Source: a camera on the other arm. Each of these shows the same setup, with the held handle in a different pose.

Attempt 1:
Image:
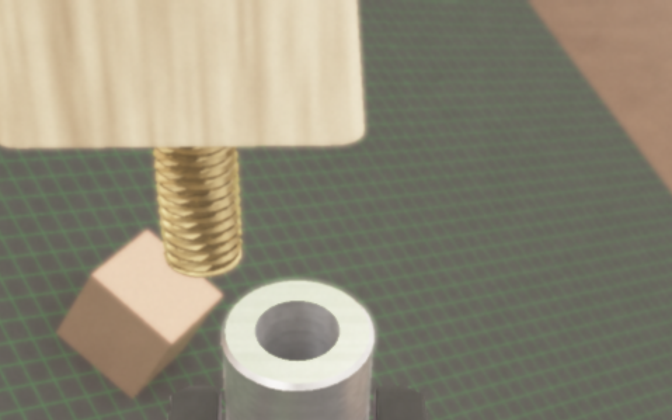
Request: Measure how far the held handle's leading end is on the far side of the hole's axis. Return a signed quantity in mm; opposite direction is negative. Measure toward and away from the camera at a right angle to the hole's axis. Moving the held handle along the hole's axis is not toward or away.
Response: -2
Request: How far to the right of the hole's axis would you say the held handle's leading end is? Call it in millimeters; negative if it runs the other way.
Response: -7
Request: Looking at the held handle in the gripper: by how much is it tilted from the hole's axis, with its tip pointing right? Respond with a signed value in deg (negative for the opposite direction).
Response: 0
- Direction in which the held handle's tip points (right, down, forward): [0.01, 0.73, 0.68]

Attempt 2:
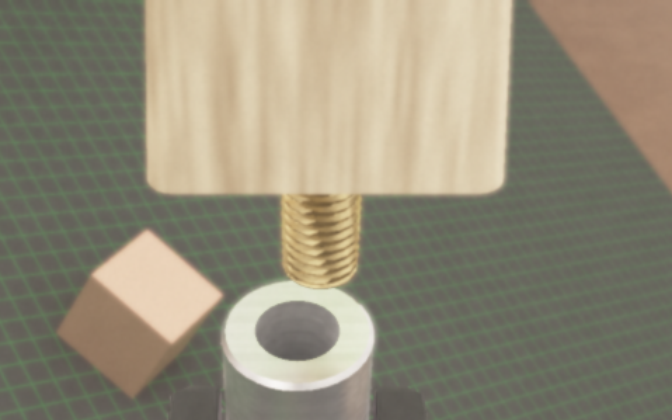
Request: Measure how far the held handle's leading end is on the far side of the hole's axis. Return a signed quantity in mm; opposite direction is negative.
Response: 0
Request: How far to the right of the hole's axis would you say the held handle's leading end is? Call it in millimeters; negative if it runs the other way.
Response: 2
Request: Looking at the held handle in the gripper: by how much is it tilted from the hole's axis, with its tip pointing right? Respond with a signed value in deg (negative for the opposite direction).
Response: 0
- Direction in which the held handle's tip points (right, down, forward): [0.00, 0.66, 0.75]

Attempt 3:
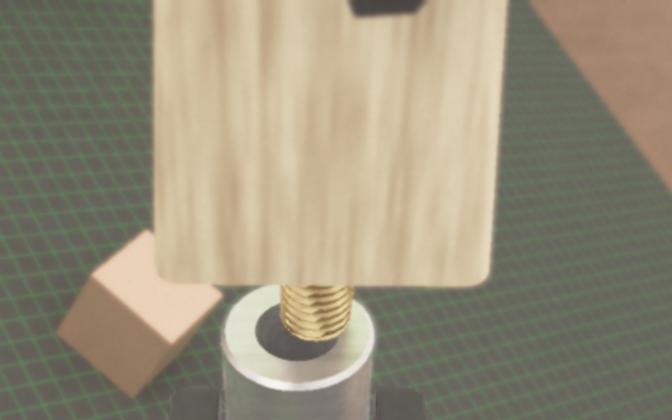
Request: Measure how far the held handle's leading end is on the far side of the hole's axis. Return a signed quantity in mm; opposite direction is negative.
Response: 1
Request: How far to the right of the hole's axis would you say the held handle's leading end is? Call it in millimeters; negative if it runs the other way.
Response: 1
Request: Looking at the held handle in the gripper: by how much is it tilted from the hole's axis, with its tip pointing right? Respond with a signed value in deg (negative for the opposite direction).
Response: -1
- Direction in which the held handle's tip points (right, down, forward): [-0.01, 0.59, 0.81]

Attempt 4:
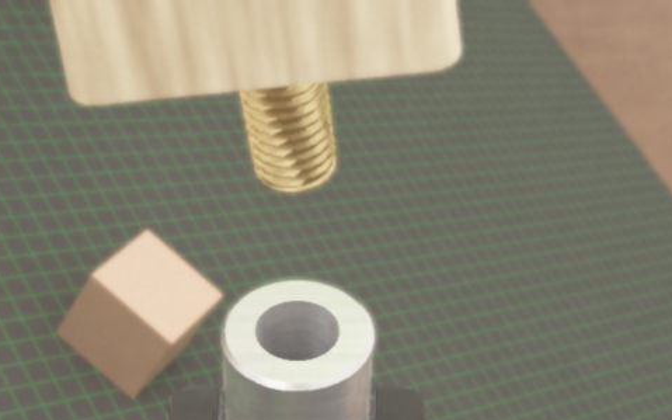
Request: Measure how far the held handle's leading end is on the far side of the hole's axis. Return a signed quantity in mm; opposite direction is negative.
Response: 0
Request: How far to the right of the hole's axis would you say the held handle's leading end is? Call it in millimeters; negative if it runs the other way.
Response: 0
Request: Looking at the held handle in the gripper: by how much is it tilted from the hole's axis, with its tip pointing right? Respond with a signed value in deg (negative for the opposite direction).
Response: 7
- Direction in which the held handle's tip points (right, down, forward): [0.12, 0.59, 0.80]

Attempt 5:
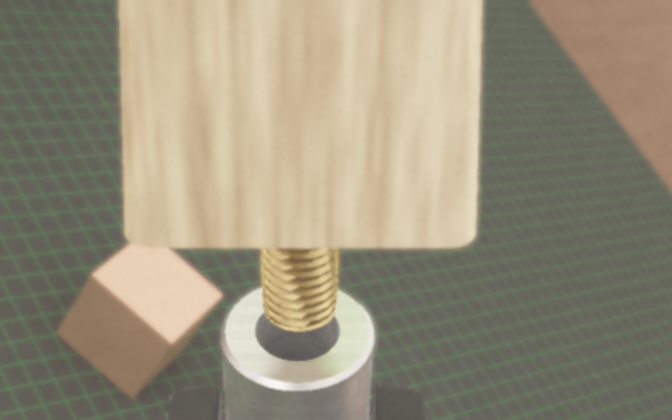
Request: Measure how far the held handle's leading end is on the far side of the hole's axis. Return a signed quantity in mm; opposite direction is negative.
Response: -1
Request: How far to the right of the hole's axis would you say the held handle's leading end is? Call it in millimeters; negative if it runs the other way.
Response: 0
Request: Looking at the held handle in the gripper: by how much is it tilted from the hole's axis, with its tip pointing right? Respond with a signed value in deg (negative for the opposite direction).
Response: 0
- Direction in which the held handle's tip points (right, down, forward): [0.00, 0.65, 0.76]

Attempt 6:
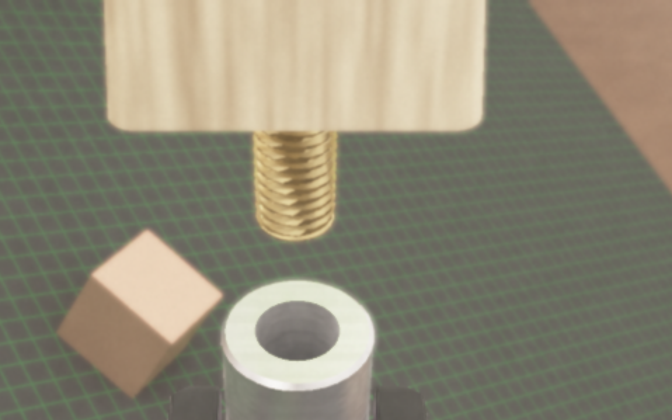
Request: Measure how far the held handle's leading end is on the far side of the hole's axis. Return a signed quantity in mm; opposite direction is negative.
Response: 0
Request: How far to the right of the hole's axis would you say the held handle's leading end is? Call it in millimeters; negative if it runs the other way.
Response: 0
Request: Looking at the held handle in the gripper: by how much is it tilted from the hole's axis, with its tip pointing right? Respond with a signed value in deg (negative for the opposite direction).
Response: 0
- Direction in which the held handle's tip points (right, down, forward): [0.00, 0.65, 0.76]

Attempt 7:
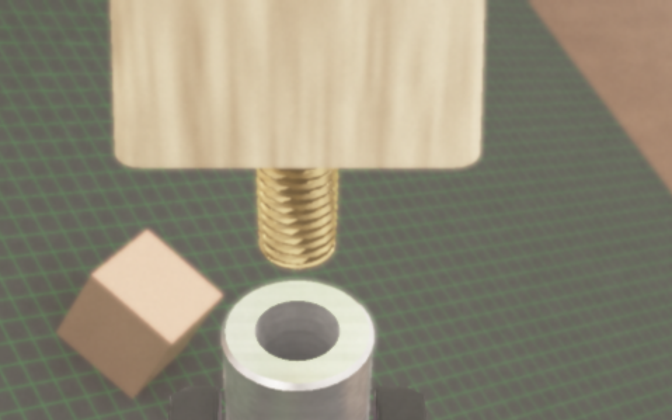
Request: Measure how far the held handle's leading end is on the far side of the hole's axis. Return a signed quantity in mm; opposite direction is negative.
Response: 0
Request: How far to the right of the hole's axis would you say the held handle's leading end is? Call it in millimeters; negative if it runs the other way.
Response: 0
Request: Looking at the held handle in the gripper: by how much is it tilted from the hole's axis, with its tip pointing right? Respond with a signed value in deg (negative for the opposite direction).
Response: 0
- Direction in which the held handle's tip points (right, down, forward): [0.00, 0.65, 0.76]

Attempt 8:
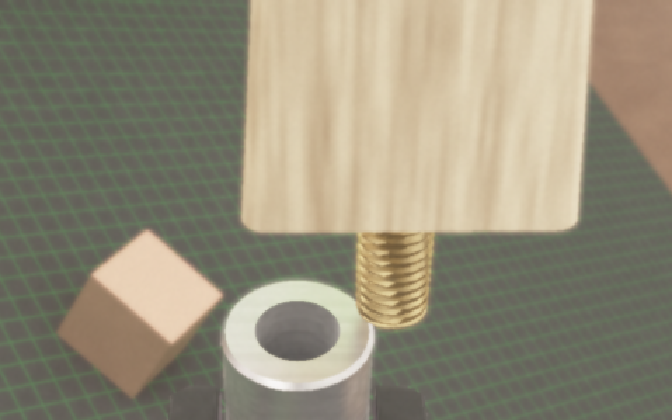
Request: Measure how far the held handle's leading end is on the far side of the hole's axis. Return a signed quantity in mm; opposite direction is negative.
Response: 2
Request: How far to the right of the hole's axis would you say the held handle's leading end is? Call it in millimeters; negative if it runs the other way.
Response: 8
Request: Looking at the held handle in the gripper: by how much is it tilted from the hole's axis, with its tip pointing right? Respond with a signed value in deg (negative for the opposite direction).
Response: 1
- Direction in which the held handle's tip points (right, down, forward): [0.01, 0.70, 0.71]
